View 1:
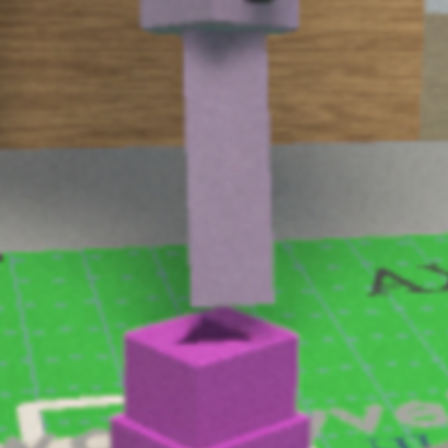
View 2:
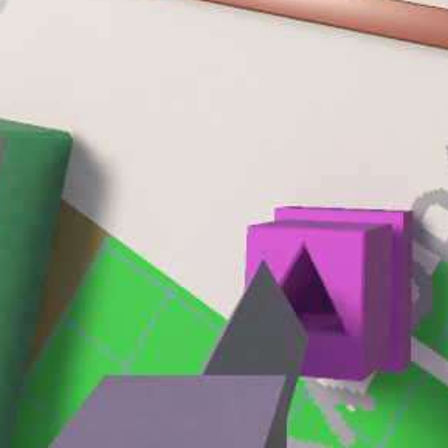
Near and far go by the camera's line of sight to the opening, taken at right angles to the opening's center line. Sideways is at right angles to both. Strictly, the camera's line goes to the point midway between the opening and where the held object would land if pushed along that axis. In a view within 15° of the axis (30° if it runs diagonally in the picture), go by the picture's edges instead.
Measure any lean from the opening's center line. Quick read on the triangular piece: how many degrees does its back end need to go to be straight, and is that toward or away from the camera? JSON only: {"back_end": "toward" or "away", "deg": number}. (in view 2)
{"back_end": "away", "deg": 10}
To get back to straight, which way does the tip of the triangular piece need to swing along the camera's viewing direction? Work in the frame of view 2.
Toward the camera
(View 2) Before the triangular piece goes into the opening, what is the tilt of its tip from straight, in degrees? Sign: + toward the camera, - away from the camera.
-10°
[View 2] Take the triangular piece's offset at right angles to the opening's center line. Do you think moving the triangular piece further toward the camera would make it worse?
No
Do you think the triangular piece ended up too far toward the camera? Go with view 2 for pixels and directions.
No
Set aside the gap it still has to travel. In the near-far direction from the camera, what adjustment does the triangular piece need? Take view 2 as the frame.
Move it nearer the camera.
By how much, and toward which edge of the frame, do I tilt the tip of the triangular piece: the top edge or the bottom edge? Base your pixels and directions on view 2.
14° toward the bottom edge
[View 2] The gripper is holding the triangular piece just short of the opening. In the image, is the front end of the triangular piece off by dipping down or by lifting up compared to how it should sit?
up
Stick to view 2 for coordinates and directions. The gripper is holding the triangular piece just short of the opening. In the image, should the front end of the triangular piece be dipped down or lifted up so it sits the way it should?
down
